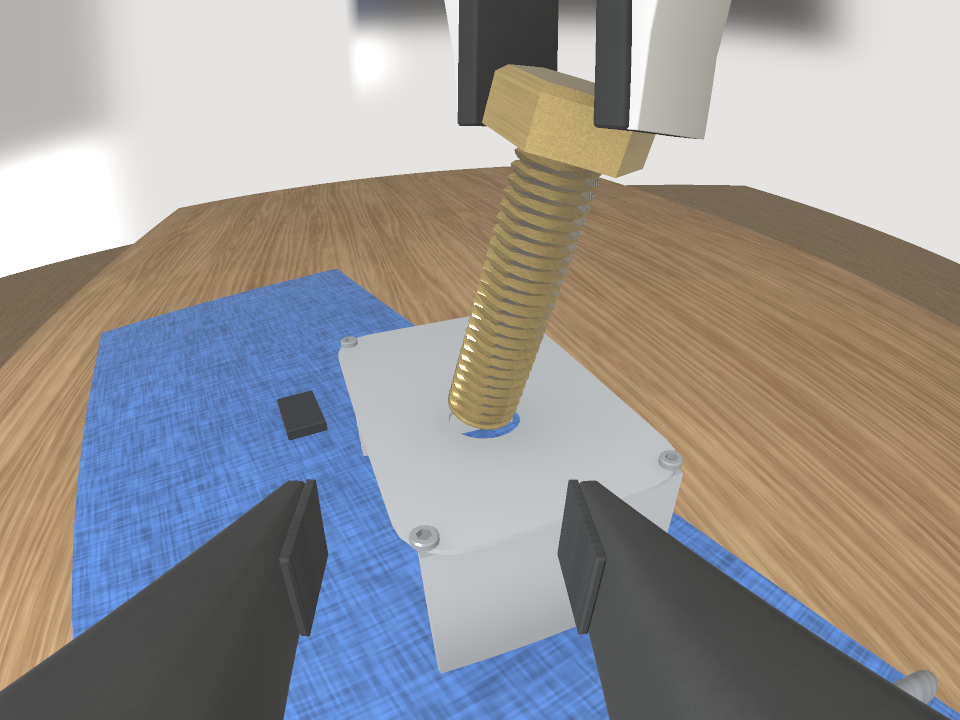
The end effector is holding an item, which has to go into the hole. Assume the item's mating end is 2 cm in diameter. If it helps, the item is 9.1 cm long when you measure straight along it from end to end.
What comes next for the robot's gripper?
Tilt the item's top 14.8° left and 10.7° away from the camera, pivoting on its tip. Shift the item 1.1 mm right. Then slide it straight in.
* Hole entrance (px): [484, 417]
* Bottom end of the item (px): [480, 406]
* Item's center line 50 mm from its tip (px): [530, 252]
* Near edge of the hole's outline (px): [485, 438]
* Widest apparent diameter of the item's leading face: 63 px
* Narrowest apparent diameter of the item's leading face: 42 px
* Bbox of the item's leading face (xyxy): [449, 385, 511, 429]
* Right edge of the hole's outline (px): [520, 416]
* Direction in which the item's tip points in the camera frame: [-0.23, 0.76, 0.60]
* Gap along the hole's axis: 3.9 mm
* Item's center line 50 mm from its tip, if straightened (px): [474, 234]
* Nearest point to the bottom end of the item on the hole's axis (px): [484, 405]
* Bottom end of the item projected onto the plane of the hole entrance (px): [481, 417]
